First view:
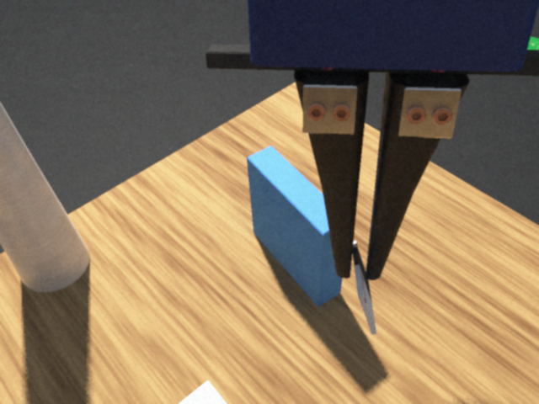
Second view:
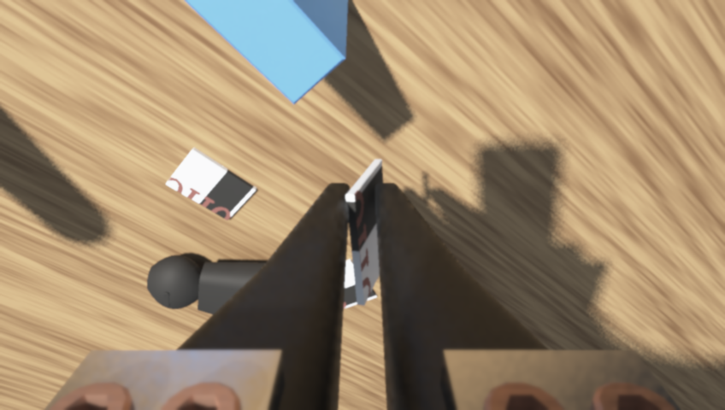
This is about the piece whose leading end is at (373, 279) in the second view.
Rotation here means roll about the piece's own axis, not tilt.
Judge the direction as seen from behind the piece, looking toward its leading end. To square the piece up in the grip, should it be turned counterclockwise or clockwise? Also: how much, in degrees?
Counterclockwise, 18°
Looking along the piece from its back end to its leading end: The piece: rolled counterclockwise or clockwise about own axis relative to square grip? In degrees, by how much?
Clockwise, 18°
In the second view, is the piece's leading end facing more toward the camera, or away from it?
Away
